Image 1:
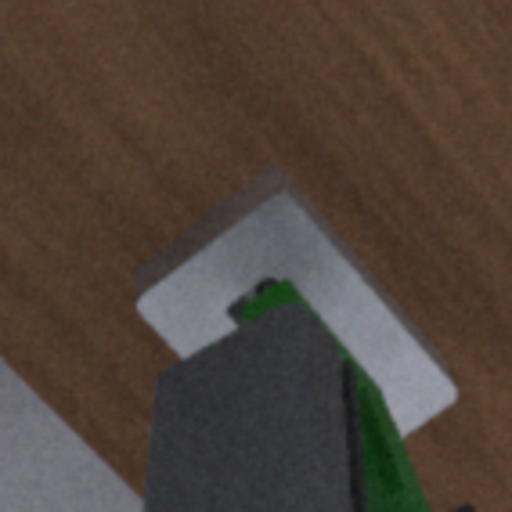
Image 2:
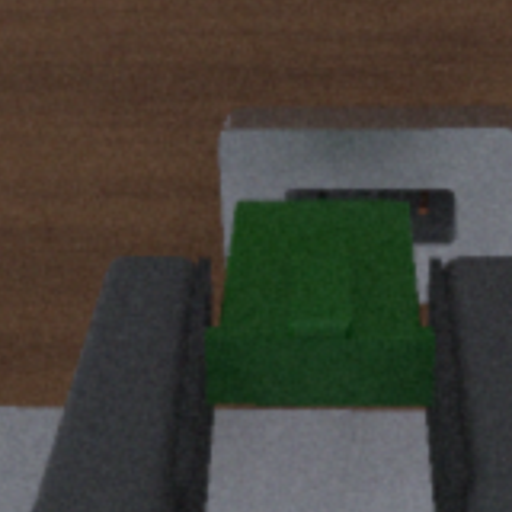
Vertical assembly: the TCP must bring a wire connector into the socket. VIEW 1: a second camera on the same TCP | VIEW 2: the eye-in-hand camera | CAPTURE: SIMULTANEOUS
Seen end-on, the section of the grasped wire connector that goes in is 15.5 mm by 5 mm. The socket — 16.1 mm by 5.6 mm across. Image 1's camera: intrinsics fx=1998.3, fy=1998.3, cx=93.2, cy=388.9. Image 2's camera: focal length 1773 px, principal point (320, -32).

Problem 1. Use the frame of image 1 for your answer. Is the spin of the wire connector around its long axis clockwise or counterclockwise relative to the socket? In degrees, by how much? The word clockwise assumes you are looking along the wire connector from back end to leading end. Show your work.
Across its leading end, its midline runs from (288, 365) to (335, 333)
Matched to the socket, that would run from (289, 365) to (334, 332)
So it's rolled about 2° clockwise
So: clockwise, 2°
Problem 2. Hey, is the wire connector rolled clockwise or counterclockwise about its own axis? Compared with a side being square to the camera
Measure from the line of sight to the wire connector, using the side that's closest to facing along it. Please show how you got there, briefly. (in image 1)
Across its leading end, its midline runs from (288, 365) to (335, 333)
Square to the camera, that would run from (285, 358) to (338, 339)
So it's rolled about 17° counterclockwise
So: counterclockwise
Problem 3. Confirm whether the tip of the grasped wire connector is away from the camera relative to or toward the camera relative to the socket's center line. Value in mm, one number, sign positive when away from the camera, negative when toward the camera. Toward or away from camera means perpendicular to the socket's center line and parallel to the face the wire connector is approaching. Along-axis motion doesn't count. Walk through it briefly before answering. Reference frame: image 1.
Image 1: leading end at (311, 349), socket at (299, 350)
Image 2: leading end at (322, 225), socket at (369, 216)
Let g be the gap along the axis, d the offset away from image 1's camera, and s the offset to the right in image 1
s ≈ 1.1 mm
In image 1 it looks 0.2 mm out along the axis: 0.48 g + 0.88 d - 0.01 s = 0.2
In image 2 it looks -4.1 mm across the axis (right is positive): 0.97 d + 0.22 s = -4.1
Solving: g = 8.6 mm, d = -4.5 mm
So: -4.5
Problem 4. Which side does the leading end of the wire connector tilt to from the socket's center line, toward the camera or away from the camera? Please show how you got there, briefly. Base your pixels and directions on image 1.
Leading end at (311, 349)
20 mm back along its center line: (358, 478)
If it were straight, that would be at (346, 465)
The difference has a component of 15.9 px away from the camera
At about 10.61 px/mm, that's 15.9 / 10.61 = 1.5 mm
Its back end leans asin(1.5 / 20) = 4° that way, so its leading end points toward the camera
So: toward
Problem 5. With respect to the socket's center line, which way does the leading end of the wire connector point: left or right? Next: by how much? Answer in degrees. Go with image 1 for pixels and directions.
left, 2°
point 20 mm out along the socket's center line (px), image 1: (330, 460)
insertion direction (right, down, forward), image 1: [-0.04, -0.48, 0.88]
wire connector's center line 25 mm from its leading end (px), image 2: (320, 354)
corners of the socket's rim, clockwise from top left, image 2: (283, 189), (455, 188), (456, 244), (286, 244)
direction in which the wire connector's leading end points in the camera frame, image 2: [0.01, -0.25, 0.97]
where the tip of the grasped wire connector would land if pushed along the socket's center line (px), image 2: (329, 189)
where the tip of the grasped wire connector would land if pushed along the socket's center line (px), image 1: (299, 306)
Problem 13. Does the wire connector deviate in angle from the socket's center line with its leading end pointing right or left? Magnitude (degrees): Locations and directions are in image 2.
left, 5°
